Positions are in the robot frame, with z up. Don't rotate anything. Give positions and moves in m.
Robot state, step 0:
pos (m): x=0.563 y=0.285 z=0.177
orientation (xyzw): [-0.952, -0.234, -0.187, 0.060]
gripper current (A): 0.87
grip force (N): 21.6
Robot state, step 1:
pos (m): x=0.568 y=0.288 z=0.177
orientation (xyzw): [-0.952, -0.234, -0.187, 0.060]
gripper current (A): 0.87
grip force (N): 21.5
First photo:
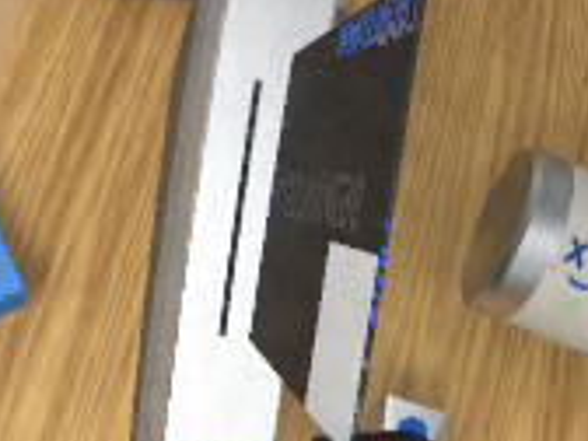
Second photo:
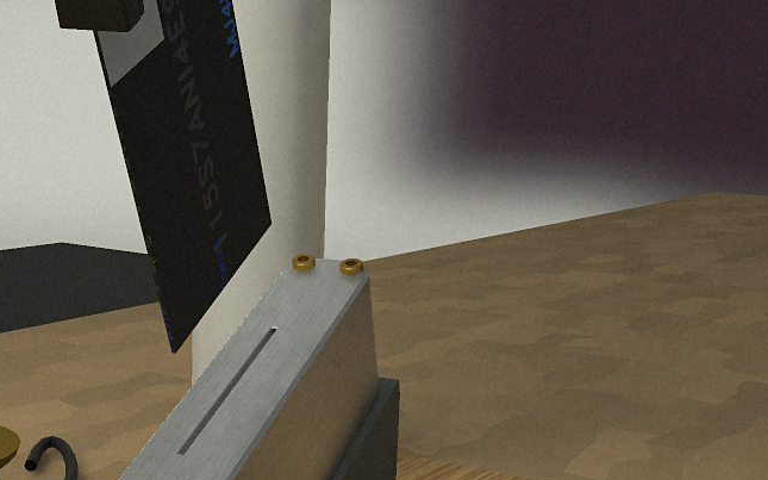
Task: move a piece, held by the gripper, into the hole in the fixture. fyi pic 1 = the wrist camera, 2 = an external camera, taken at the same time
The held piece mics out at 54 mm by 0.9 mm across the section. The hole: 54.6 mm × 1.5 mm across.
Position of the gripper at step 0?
x=0.563 y=0.285 z=0.177

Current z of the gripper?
0.177 m
